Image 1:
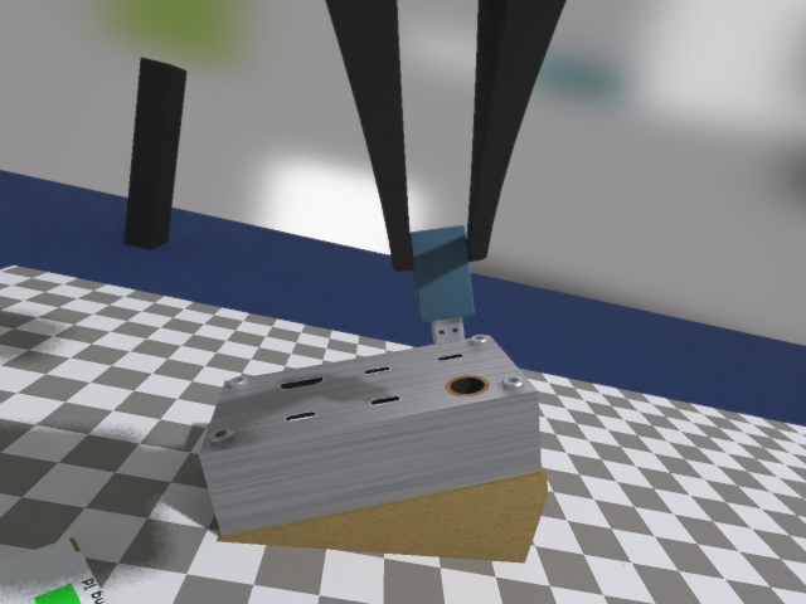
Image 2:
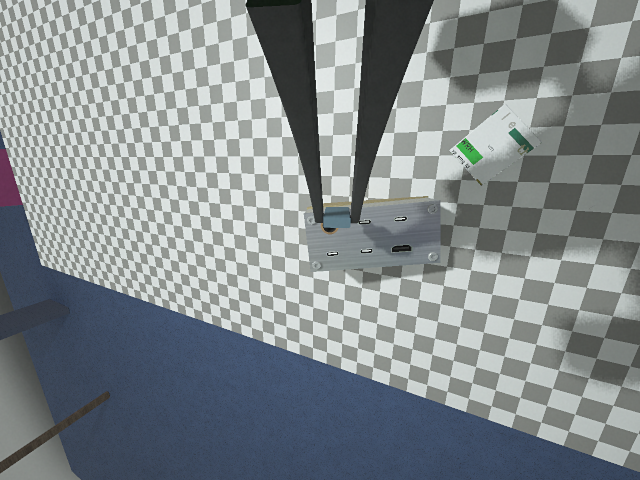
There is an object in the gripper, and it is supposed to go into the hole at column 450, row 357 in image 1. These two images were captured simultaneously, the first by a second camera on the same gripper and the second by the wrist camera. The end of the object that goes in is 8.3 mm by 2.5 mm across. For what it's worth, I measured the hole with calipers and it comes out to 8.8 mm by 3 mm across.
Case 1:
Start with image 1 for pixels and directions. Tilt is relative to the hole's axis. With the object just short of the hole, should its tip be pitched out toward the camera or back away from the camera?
Back away from the camera
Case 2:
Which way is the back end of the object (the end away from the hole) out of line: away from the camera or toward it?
Away from the camera
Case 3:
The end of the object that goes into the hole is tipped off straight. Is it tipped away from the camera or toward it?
toward
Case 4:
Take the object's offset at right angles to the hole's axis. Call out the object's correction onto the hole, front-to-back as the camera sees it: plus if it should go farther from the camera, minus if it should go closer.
+36.6 mm
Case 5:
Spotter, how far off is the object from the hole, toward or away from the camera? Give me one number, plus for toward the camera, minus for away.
+36.6 mm
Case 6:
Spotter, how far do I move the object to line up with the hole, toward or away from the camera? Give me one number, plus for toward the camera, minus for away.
-36.6 mm
